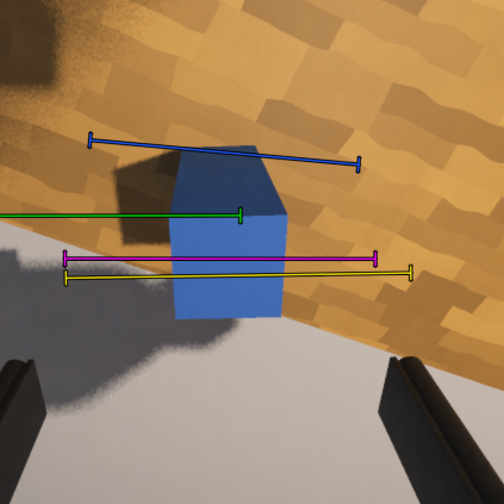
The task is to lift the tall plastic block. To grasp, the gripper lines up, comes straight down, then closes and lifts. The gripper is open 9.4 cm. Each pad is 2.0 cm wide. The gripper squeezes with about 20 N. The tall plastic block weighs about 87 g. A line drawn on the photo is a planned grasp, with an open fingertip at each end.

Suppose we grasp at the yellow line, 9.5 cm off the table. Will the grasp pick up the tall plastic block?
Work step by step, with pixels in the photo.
Open fingertips: [65, 278] and [410, 272]
Way in: clear.
Between the pads: nothing. They close 0.9 cm short of it.
Answer: No.
